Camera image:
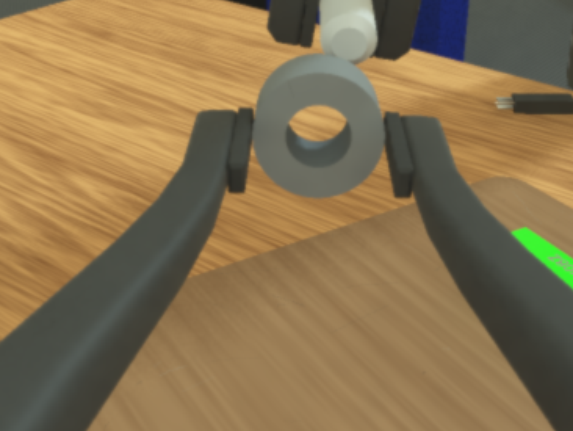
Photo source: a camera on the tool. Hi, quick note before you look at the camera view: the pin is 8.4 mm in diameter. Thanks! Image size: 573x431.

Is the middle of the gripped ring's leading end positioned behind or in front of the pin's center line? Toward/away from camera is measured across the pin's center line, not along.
behind
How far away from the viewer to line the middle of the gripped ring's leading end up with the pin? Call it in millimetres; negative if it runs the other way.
-9
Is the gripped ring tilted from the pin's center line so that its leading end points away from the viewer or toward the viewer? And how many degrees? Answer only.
11 deg away
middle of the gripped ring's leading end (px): (317, 112)
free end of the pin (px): (349, 44)
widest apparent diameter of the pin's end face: 36 px
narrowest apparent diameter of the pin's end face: 33 px
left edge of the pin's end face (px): (331, 45)
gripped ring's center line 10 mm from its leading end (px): (318, 135)
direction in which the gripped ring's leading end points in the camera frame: [-0.01, -0.32, 0.95]
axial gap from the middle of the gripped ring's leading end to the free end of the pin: 4 mm
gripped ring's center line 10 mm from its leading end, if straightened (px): (317, 147)
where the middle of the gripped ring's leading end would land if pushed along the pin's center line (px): (317, 100)
